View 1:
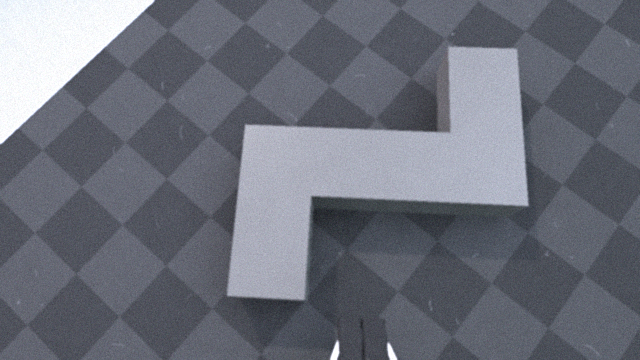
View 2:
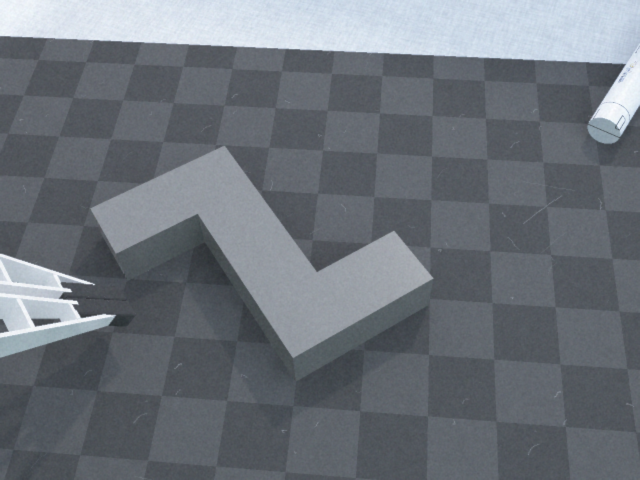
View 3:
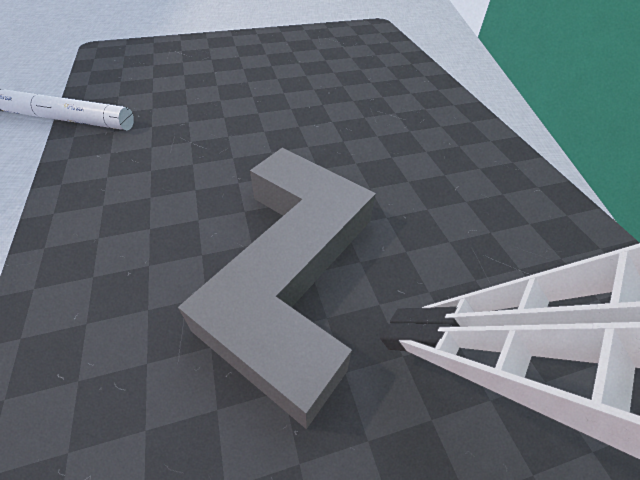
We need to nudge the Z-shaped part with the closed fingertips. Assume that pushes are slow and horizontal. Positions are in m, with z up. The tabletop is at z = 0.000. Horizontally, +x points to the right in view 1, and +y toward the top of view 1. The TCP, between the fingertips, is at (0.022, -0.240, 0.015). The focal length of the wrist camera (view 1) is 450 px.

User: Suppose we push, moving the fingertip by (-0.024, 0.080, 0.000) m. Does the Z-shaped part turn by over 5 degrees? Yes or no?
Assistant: Yes
